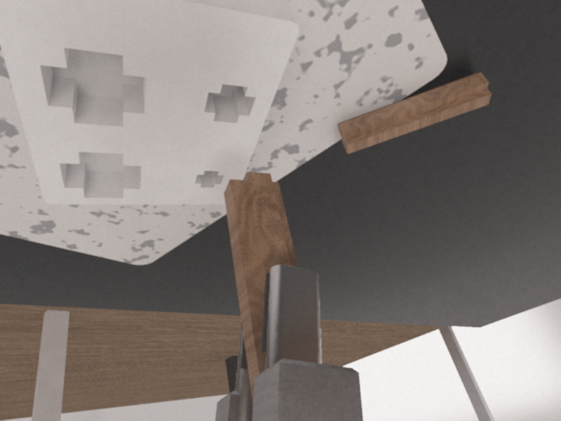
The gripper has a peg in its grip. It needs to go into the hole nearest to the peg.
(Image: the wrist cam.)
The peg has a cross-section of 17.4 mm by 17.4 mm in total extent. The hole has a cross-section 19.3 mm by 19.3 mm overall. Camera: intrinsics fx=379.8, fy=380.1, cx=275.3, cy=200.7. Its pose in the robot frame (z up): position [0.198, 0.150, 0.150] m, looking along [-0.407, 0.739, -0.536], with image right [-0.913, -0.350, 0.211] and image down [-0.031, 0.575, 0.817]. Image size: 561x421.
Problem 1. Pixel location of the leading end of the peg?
x=251, y=187
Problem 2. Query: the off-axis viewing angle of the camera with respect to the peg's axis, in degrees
56 deg
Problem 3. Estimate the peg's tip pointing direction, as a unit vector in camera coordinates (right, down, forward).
[-0.18, -0.84, 0.52]
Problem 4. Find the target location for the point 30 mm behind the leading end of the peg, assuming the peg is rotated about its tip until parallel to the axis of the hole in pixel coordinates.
x=268, y=266
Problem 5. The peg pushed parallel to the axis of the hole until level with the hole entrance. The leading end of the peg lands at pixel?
x=232, y=104
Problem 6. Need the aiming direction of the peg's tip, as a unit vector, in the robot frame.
[-0.02, -0.03, -1.00]
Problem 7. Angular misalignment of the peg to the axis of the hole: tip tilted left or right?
Right
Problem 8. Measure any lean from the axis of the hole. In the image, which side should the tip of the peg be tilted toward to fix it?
Left
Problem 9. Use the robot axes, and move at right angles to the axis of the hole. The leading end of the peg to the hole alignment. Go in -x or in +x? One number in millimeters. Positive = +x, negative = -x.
1.2
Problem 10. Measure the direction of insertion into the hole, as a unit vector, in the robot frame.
[0.00, 0.00, -1.00]
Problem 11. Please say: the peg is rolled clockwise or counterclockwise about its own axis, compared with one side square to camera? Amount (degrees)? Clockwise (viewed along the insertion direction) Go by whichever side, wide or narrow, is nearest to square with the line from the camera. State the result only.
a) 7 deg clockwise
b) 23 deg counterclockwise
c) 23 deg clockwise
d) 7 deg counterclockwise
c
